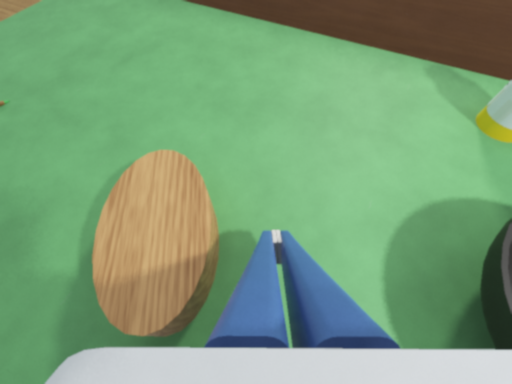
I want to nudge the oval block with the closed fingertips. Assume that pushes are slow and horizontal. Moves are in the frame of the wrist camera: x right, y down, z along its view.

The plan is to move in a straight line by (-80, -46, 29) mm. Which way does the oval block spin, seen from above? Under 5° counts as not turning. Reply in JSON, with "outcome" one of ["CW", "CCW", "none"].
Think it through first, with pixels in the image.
The push goes from (275, 240) to (169, 173).
In the image, it goes mostly left.
The center of mass is at (163, 234). Projected to the push's height, it's at (158, 228).
The push's line passes above the center of mass.
Pushing left, above the center of mass, turns it counterclockwise.
Answer: {"outcome": "CCW"}
